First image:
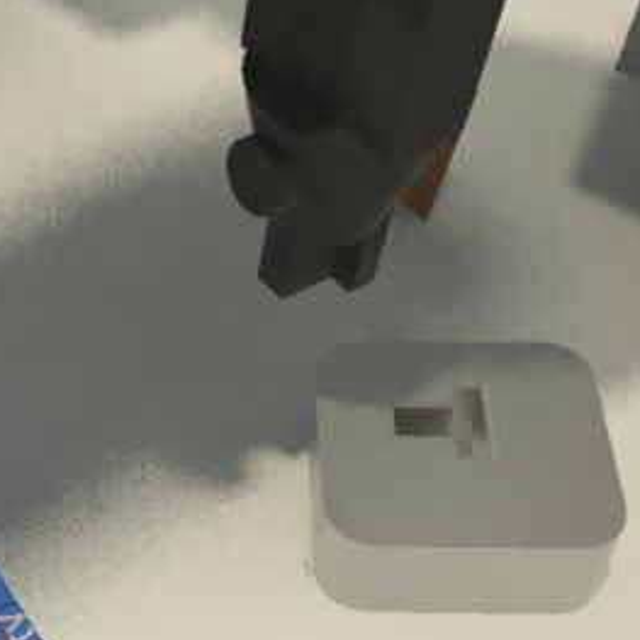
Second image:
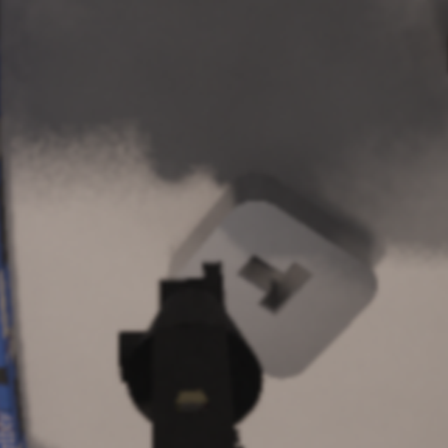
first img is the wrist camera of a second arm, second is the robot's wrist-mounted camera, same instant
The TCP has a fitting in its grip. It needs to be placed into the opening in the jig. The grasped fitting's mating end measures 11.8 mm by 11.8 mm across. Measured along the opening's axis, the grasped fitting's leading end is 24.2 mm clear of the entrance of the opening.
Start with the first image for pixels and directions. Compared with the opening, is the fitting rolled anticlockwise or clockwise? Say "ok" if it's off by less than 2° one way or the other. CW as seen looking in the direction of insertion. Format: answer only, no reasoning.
anticlockwise

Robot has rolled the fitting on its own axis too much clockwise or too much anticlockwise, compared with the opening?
anticlockwise

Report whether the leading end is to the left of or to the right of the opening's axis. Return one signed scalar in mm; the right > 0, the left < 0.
-20

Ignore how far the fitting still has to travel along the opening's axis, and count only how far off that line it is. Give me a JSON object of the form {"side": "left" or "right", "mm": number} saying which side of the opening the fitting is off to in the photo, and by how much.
{"side": "left", "mm": 20}

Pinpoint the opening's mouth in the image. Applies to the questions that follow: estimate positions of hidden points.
(441, 419)

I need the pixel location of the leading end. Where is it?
(305, 273)

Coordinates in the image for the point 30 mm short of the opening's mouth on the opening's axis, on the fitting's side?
(479, 245)

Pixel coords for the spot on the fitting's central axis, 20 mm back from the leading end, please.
(337, 136)

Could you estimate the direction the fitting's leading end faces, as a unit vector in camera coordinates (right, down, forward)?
[-0.06, 0.61, 0.79]

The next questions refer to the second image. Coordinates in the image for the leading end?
(191, 287)

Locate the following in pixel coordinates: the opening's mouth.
(269, 280)

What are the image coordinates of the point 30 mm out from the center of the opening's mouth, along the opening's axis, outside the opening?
(272, 363)

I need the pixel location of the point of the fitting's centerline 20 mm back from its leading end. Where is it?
(193, 357)

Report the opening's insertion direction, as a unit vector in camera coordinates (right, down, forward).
[-0.03, -0.25, 0.97]

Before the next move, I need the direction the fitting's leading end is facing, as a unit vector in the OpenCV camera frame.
[-0.11, -0.32, 0.94]

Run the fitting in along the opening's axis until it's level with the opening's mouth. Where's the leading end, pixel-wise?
(199, 225)

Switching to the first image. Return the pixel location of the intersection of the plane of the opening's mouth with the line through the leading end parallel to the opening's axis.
(292, 408)

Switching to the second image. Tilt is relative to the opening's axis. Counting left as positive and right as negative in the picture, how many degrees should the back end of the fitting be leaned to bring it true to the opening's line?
5°

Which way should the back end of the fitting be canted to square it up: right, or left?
It should be canted left.
